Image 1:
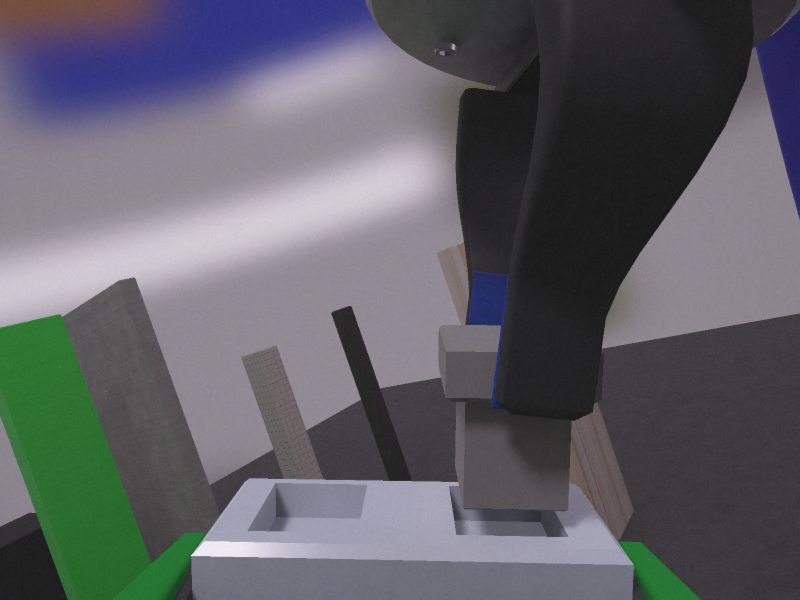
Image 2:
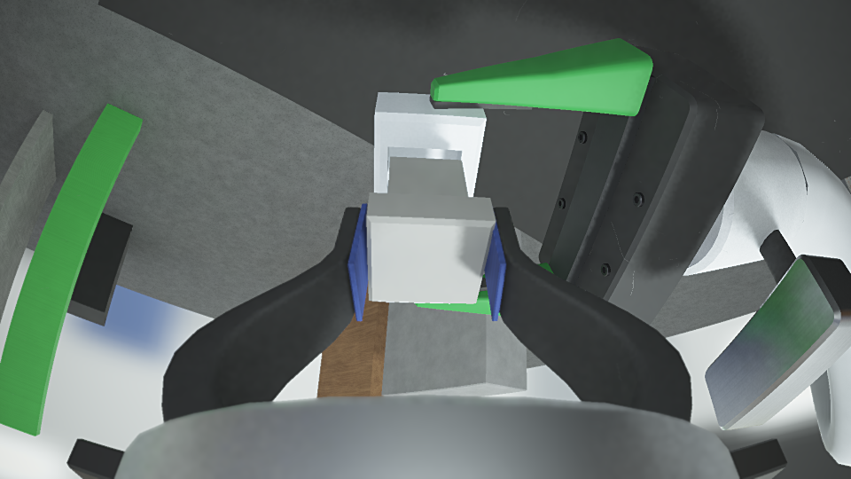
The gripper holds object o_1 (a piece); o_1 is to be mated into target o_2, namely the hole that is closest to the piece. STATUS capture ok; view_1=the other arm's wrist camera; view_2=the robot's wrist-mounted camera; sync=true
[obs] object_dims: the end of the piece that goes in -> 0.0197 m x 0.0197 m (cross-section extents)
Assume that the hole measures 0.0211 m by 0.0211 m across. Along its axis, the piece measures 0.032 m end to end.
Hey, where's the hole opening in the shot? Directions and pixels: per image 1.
(503, 509)

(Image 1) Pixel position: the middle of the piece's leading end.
(506, 488)

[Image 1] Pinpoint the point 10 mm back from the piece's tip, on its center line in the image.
(507, 441)

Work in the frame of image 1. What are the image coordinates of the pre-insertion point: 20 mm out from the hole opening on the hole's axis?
(505, 415)

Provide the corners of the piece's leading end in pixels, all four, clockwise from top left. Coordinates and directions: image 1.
(457, 469), (541, 470), (564, 511), (465, 509)

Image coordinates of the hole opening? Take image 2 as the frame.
(422, 179)

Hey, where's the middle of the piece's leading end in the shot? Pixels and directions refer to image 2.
(423, 186)

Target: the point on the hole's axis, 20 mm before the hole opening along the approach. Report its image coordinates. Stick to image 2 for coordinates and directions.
(424, 222)

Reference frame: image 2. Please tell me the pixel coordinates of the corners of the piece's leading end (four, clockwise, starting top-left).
(391, 157), (460, 160), (452, 213), (390, 210)

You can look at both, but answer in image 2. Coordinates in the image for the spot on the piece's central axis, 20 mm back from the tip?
(425, 232)

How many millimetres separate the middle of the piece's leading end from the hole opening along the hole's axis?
4.5 mm

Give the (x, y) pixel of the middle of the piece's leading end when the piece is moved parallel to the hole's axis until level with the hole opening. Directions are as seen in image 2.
(423, 177)

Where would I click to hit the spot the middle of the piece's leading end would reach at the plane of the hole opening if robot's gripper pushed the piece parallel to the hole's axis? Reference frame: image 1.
(505, 509)

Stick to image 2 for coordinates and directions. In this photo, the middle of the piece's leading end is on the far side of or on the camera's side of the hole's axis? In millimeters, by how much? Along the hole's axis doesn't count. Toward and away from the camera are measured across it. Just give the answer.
0.5 mm to the camera's side

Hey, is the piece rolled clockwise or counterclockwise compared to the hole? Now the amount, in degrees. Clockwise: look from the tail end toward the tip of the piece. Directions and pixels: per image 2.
0.0°

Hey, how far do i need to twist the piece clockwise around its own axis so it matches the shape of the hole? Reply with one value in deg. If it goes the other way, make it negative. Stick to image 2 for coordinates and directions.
0.0

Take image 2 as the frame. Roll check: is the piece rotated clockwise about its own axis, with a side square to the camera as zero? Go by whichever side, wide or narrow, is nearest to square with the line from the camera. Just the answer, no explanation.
Yes

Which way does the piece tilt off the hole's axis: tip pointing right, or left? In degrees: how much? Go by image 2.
0.1° left

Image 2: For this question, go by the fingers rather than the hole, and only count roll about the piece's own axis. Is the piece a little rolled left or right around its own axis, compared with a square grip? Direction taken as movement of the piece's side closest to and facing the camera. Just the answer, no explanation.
Right

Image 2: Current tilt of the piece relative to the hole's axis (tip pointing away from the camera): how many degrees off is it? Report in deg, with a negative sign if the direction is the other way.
0.0

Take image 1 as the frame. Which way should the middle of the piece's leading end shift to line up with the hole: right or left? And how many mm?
0.6 mm left
